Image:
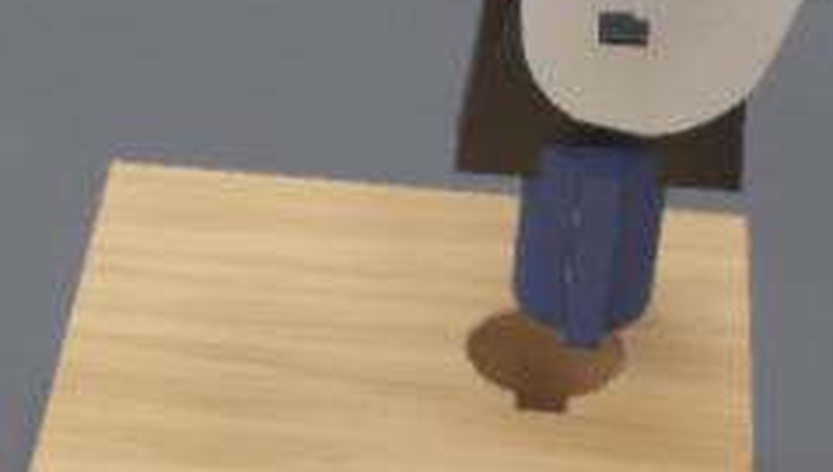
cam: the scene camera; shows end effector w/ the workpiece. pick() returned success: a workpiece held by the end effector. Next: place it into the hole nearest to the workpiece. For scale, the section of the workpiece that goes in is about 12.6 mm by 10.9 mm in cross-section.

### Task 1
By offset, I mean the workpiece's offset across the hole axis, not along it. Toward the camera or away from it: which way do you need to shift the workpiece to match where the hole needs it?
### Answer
Toward
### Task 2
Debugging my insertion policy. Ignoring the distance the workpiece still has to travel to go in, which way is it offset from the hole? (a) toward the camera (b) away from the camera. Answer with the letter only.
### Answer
b
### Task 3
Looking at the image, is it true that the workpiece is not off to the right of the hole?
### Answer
No
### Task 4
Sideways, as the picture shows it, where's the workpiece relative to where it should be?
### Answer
Too far right
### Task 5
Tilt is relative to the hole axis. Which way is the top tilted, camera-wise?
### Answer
Toward the camera.
